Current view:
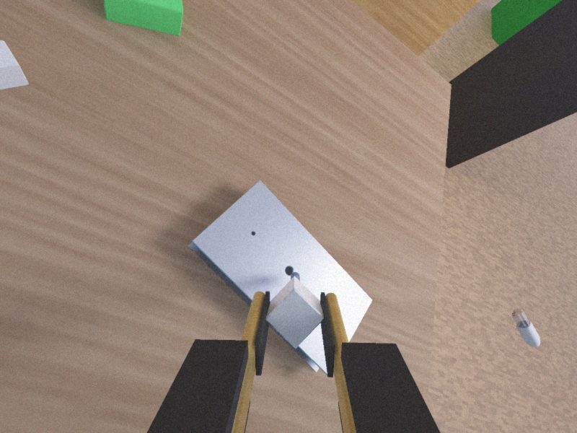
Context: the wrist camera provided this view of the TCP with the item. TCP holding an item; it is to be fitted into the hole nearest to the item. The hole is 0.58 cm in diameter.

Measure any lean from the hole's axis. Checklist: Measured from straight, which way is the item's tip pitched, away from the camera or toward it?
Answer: The tip is pitched 30° away from the camera.
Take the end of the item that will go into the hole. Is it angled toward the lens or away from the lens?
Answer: Away from the lens
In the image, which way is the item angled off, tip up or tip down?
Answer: Tip up
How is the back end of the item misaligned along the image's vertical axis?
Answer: Tilted down
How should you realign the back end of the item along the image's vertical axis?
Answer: Tilt it up
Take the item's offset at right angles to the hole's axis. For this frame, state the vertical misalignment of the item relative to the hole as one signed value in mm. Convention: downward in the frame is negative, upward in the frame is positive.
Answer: -4.2 mm
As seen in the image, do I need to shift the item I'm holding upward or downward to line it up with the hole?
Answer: upward
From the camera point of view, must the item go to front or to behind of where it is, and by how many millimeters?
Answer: To behind, 2.9 mm
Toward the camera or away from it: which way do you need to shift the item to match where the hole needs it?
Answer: Away
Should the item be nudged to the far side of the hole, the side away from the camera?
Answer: Yes
